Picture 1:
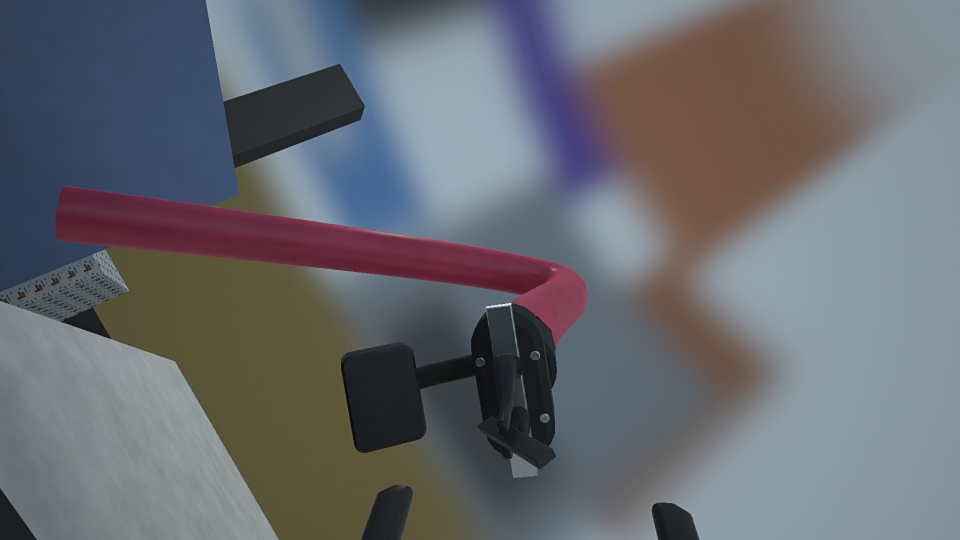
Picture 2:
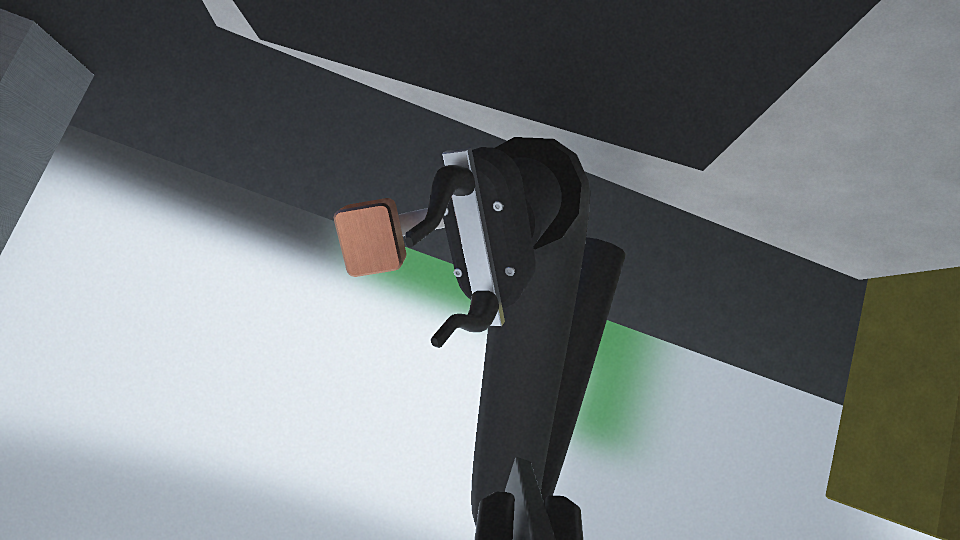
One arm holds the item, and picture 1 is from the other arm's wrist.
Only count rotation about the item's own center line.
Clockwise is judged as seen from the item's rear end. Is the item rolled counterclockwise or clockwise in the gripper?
clockwise
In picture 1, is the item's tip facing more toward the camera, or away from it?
toward
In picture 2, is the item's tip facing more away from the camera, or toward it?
away
